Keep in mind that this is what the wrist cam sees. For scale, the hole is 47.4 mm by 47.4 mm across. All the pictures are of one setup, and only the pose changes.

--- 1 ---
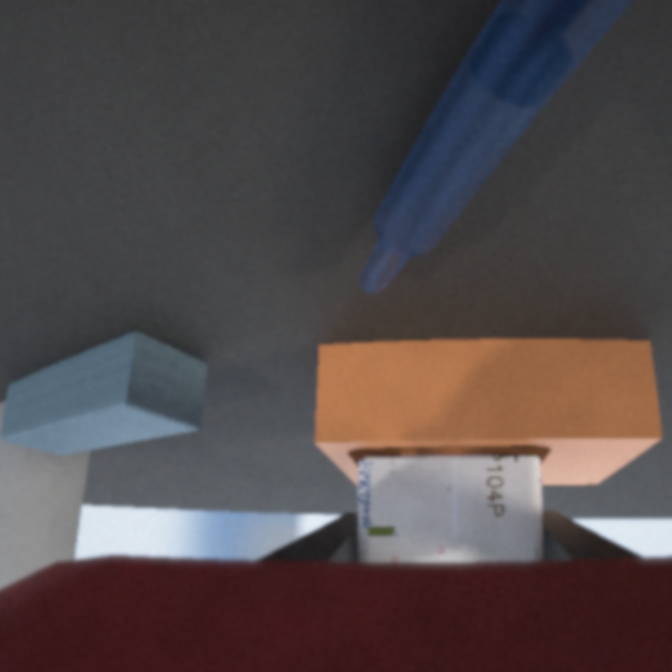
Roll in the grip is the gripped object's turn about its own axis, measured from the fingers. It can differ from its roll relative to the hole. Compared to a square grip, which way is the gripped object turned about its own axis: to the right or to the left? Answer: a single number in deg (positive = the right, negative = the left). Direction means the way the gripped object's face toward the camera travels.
0

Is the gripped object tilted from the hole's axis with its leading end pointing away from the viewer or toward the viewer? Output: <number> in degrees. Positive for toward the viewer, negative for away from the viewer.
0

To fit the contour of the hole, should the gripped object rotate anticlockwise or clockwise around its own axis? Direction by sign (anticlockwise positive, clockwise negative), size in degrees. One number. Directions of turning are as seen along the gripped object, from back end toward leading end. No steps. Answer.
0
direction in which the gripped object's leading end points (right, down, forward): [0.01, -0.98, 0.19]

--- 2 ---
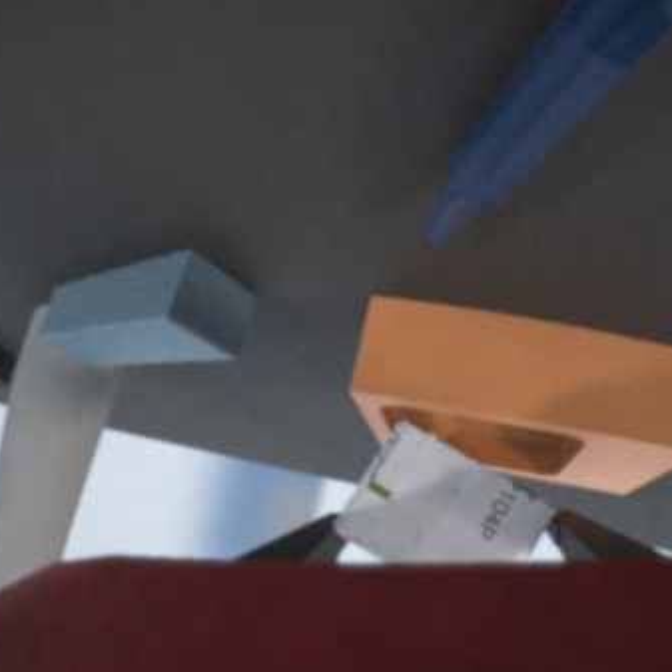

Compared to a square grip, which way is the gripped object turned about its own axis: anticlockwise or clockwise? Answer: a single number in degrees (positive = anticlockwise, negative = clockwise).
+6

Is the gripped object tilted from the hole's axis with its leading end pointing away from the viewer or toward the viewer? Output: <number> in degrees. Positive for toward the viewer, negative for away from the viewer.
+1

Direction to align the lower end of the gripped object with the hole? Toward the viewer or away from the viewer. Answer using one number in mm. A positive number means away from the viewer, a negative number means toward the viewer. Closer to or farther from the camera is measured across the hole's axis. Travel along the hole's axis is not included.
-4

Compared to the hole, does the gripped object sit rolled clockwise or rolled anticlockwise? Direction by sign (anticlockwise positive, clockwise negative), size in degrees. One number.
+5
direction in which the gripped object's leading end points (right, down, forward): [0.54, -0.84, 0.08]

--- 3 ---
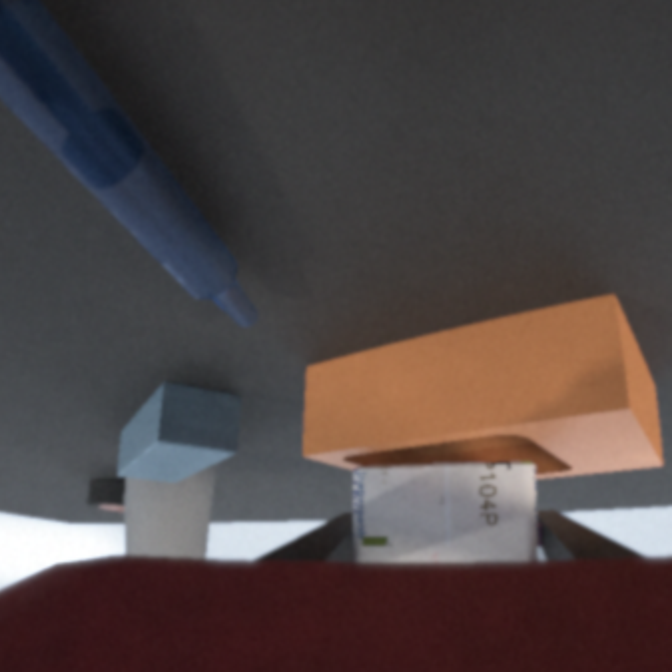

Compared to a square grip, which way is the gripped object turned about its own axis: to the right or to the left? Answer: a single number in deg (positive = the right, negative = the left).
-4

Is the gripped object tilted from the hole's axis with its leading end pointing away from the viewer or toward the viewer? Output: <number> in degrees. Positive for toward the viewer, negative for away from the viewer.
+4

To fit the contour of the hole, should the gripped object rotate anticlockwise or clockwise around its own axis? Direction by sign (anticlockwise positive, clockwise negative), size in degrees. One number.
+23
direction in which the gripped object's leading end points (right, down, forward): [-0.01, -0.99, 0.13]

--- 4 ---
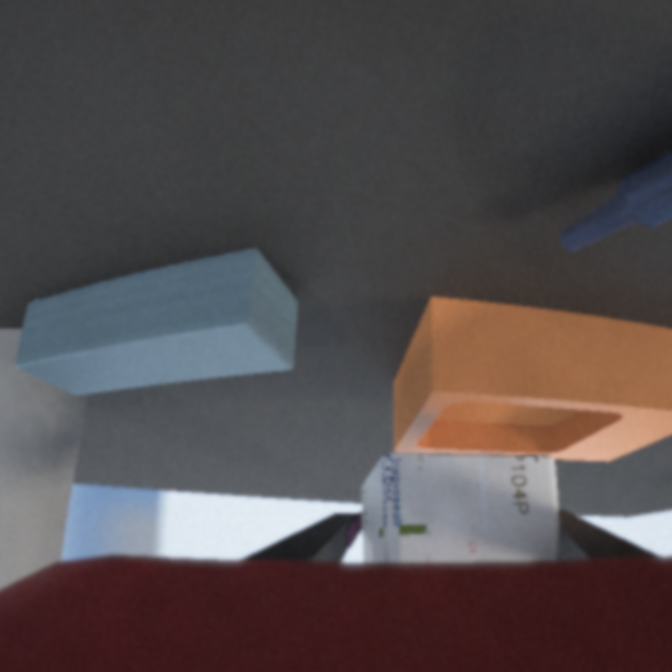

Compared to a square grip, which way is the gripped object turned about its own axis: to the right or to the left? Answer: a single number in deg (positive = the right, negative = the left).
+16

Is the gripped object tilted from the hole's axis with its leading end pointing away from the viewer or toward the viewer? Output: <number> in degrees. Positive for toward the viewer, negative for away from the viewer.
0

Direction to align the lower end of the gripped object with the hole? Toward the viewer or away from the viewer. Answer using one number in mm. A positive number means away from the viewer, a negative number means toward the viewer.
+6

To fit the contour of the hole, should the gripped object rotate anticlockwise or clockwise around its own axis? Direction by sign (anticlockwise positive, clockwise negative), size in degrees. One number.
+2
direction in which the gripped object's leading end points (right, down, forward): [-0.03, -0.98, 0.20]

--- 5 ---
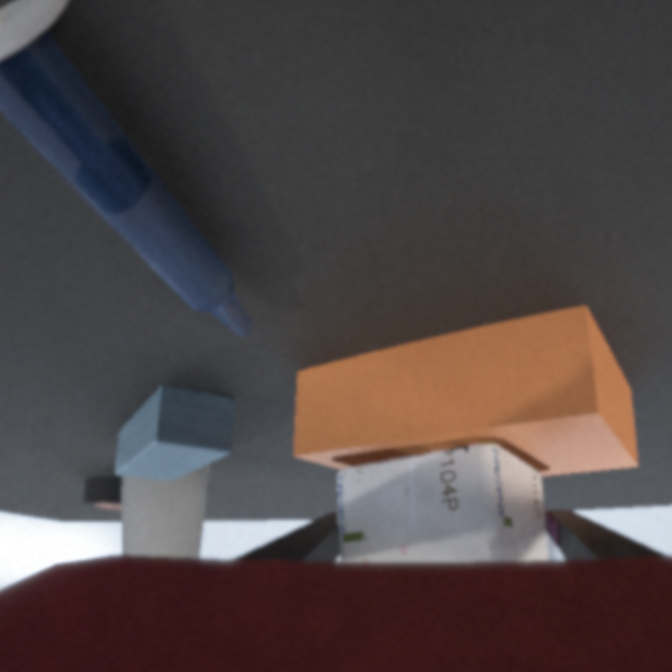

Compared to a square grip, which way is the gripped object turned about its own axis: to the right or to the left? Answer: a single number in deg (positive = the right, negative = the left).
-24

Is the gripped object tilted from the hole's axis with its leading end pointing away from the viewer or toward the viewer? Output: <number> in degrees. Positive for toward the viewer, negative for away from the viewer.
-2

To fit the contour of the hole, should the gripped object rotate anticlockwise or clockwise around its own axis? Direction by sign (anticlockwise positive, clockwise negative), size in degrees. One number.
+2
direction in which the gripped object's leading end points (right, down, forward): [-0.05, -0.97, 0.22]

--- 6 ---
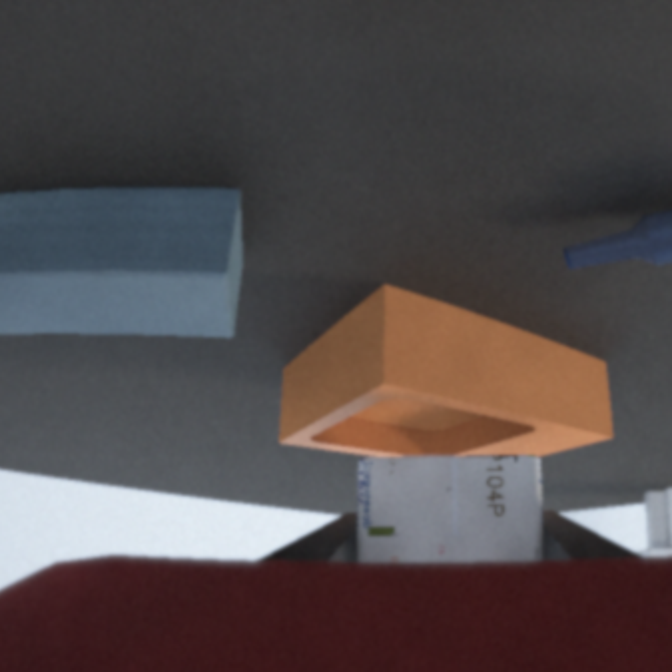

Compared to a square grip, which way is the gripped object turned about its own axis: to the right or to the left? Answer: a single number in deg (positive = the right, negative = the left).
0

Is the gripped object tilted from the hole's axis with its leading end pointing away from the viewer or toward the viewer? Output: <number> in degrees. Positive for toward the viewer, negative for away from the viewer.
0

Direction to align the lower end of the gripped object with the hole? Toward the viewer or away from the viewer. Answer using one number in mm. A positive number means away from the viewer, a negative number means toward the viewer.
+2
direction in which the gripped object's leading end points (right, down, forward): [0.01, -0.98, 0.19]

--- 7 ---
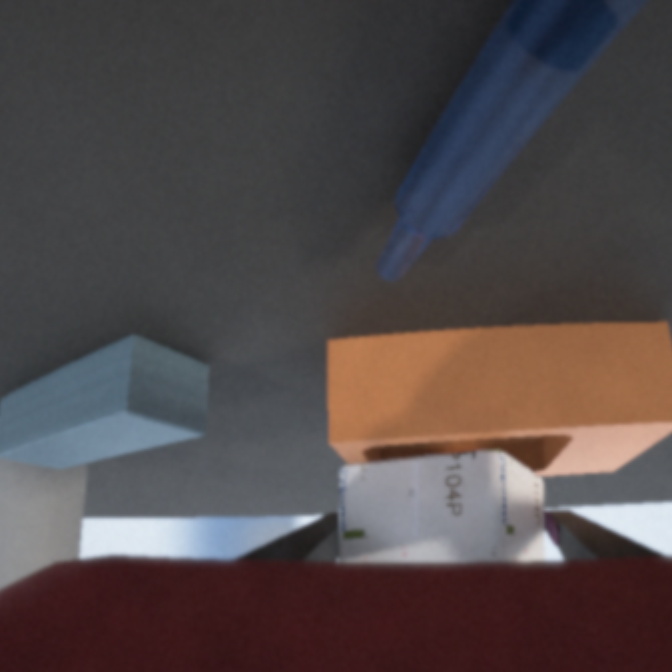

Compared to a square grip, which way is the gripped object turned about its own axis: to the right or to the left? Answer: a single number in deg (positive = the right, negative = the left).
-22

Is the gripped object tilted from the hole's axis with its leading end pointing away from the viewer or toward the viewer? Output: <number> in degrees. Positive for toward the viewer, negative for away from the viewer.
-1

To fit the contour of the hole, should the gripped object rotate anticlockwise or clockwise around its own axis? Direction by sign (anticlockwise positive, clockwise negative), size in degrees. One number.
-22
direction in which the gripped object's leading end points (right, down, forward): [0.01, -0.98, 0.19]

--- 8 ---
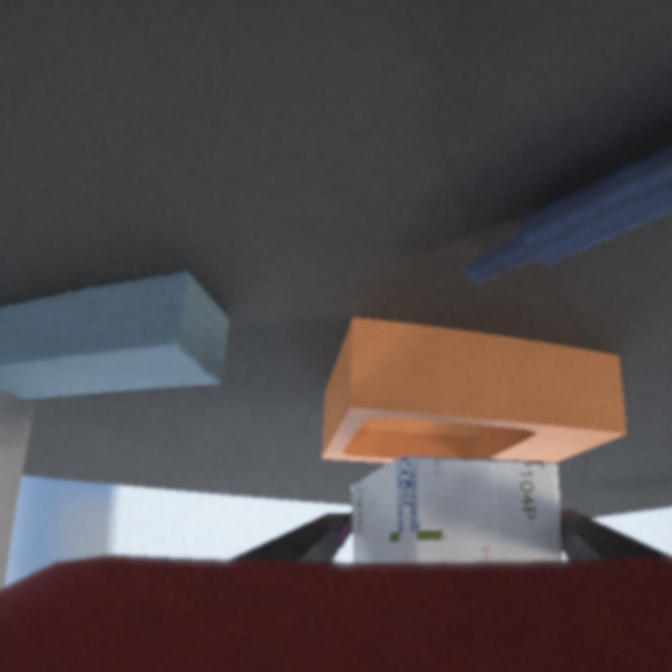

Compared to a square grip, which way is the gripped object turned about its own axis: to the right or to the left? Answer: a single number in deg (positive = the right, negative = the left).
+26

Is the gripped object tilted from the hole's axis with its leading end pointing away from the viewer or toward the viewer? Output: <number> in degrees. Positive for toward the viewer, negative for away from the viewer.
+1

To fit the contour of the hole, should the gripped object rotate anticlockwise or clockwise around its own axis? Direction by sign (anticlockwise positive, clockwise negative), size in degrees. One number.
+7
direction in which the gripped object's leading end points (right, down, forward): [-0.03, -0.99, 0.17]
